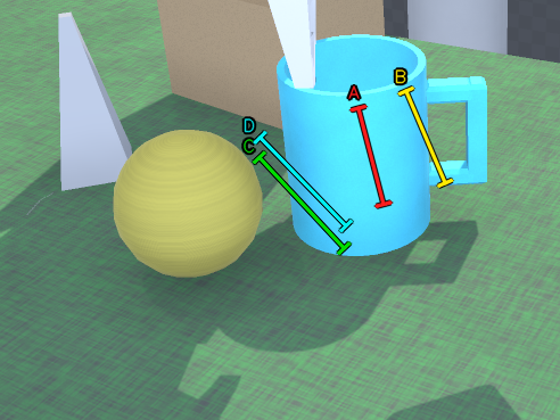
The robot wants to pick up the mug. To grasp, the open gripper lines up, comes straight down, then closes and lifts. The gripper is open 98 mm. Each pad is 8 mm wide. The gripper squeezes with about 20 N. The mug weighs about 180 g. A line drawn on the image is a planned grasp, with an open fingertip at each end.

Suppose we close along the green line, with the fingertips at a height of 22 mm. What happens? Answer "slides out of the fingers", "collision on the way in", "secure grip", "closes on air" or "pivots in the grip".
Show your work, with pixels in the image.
Open fingertips: [259, 157] and [344, 248]
Way in: clear.
The fingers overlap it by 62 mm from their tips.
They meet a corner or a slope.
That's too steep for friction to hold.
Answer: slides out of the fingers
